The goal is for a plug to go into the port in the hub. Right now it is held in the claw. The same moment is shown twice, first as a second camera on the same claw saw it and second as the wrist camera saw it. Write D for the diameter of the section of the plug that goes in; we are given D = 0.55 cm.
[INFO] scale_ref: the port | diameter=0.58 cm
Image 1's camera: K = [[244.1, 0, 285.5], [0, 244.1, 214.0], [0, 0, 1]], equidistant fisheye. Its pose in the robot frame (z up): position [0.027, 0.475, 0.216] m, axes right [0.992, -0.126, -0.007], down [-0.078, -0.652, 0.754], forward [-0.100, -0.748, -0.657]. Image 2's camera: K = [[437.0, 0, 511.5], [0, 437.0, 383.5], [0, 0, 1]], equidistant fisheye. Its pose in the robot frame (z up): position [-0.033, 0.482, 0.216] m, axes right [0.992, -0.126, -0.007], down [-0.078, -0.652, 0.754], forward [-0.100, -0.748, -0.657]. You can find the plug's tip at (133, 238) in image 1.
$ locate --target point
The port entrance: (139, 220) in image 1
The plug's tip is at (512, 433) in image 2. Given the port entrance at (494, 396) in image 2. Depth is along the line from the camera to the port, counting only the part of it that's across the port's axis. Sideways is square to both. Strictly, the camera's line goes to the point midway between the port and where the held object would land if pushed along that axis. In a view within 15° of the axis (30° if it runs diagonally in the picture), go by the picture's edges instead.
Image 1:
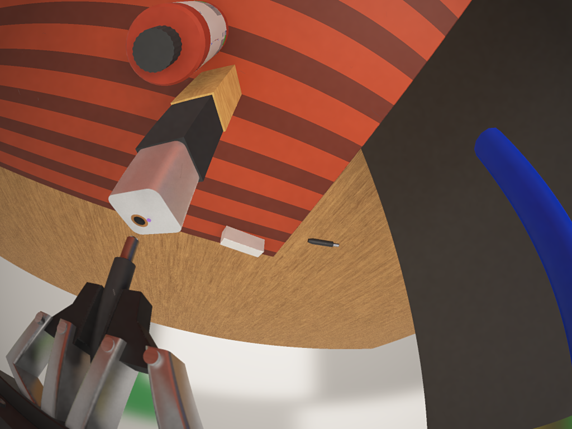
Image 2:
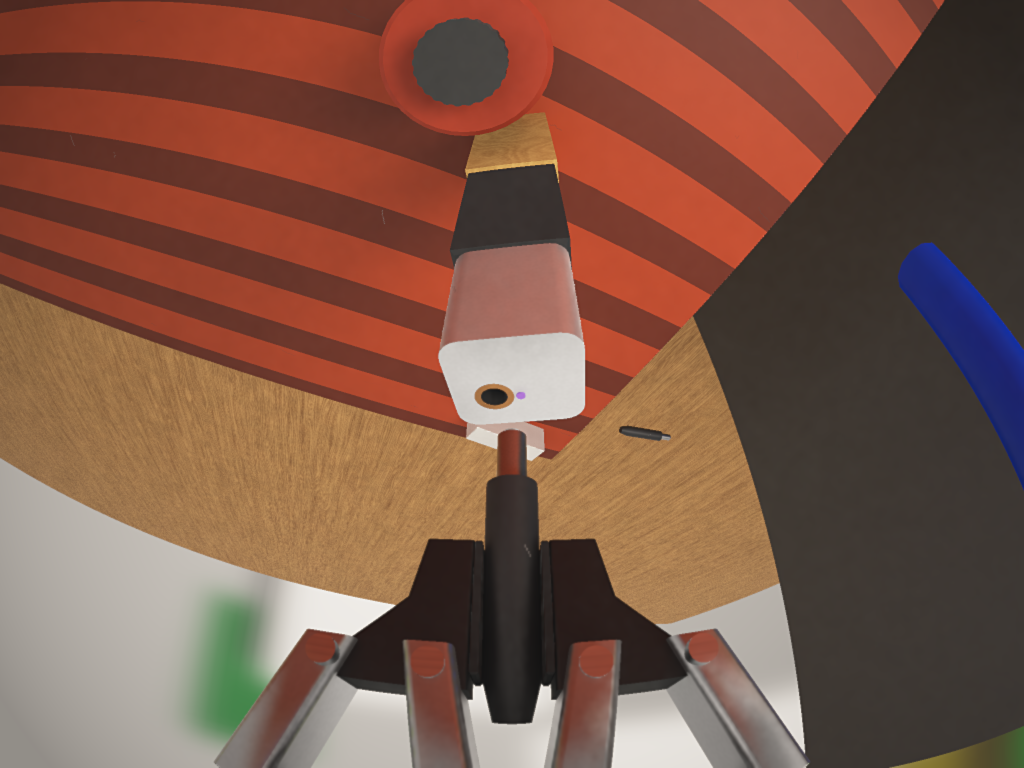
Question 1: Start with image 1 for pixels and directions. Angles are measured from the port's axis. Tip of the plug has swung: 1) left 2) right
1
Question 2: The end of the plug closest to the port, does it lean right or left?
It leans left.
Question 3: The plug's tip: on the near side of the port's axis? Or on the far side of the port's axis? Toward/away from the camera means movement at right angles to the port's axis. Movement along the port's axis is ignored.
near side
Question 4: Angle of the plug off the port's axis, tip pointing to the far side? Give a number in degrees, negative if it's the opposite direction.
-1.3
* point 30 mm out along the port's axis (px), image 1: (114, 282)
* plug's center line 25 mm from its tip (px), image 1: (114, 297)
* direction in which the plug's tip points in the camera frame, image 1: [0.00, -0.78, 0.63]
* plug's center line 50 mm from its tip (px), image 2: (512, 714)
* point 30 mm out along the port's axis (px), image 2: (489, 529)
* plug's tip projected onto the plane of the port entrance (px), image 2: (512, 387)
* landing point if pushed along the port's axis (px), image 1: (143, 216)
